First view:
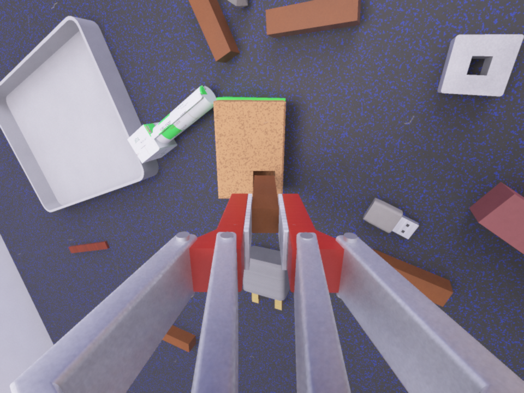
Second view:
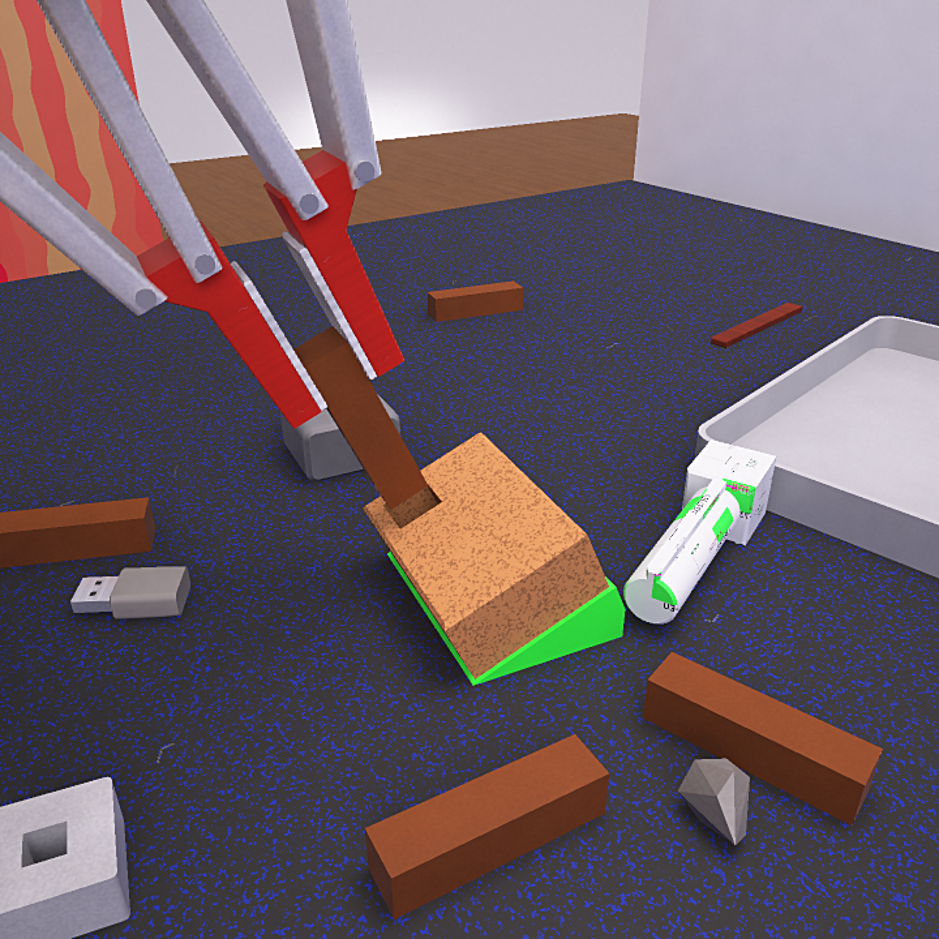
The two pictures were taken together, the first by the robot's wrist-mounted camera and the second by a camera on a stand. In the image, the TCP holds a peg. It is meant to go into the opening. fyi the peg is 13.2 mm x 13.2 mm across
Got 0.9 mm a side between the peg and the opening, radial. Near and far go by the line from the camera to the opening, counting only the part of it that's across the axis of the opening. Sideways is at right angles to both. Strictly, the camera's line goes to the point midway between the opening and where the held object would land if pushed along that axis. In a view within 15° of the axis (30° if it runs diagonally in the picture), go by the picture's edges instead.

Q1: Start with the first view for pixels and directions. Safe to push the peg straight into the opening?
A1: Yes. It's lined up and straight, so guide it straight in.
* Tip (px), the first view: (264,184)
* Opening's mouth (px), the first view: (263,181)
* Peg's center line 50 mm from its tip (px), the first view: (265,218)
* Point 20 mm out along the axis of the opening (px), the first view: (264,191)
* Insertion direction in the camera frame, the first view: [0.00, -0.37, 0.93]
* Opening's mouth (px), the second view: (412,503)
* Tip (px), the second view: (401,487)
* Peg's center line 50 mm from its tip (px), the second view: (323,355)
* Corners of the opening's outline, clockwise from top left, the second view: (383,505), (423,479), (442,501), (400,529)
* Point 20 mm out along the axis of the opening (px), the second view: (384,456)
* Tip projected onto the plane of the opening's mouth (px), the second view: (411,504)
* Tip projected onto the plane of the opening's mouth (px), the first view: (264,181)
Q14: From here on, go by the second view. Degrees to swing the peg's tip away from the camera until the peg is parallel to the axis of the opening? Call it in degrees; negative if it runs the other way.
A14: 0
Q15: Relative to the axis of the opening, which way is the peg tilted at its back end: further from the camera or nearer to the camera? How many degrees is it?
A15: 0 degrees
